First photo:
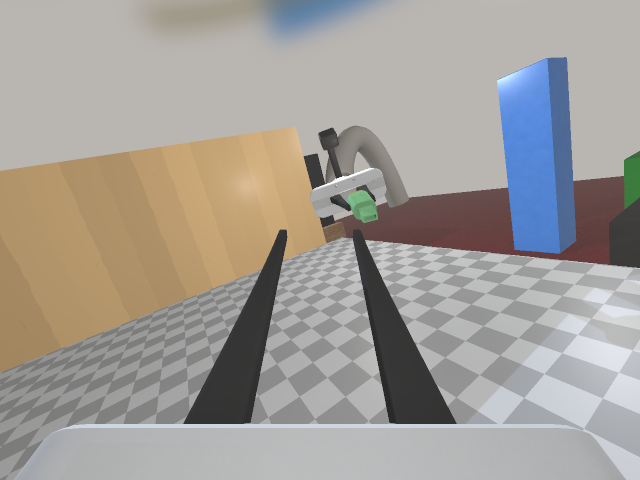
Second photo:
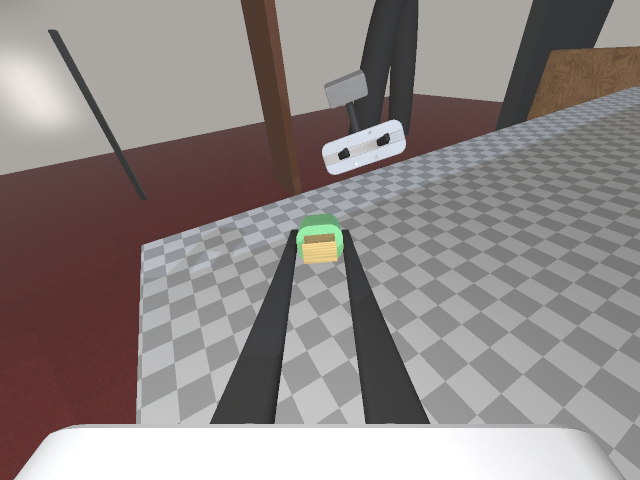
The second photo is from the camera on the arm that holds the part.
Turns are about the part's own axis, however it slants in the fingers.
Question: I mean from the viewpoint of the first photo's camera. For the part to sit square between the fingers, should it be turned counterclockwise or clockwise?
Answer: Counterclockwise
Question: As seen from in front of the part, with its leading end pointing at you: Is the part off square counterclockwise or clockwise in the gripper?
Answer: Clockwise
